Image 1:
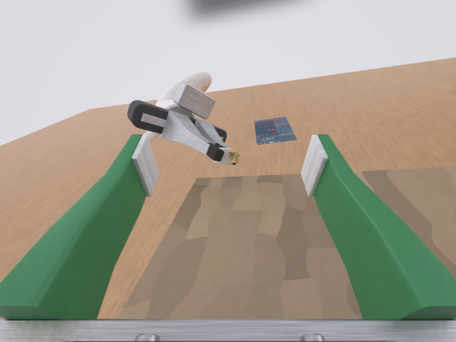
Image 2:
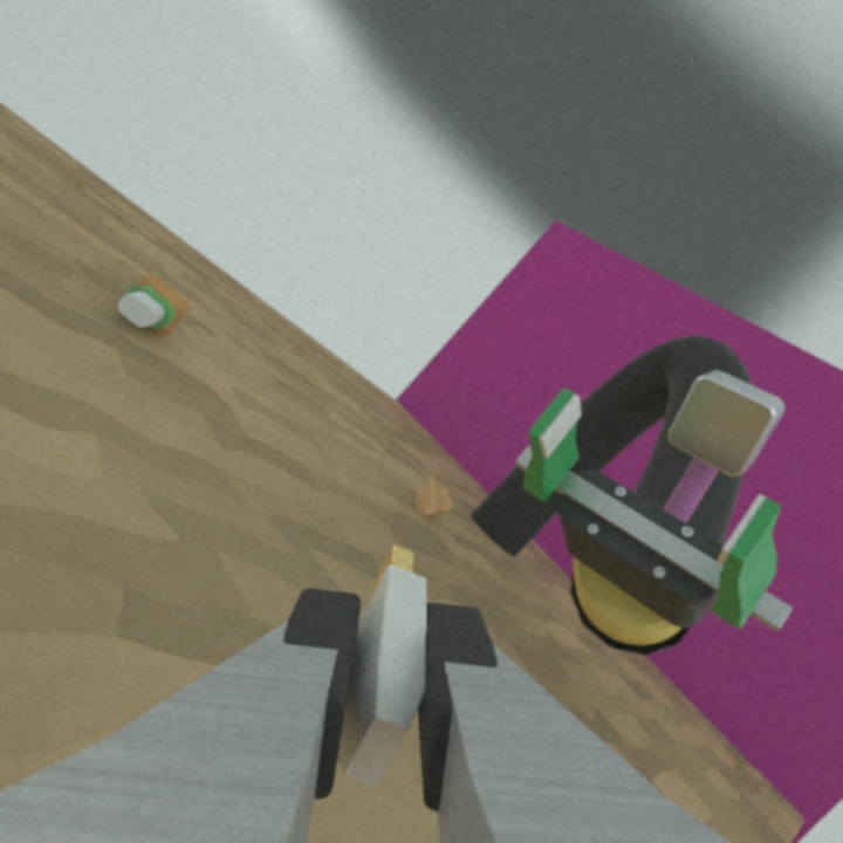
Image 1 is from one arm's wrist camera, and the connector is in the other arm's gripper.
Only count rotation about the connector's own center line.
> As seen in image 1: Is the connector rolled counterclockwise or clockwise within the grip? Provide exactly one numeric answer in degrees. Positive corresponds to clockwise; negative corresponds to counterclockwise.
-17
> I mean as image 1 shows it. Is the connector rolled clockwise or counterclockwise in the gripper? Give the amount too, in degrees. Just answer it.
counterclockwise, 17°
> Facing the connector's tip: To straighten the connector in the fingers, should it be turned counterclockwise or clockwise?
clockwise
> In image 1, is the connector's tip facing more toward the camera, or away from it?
toward
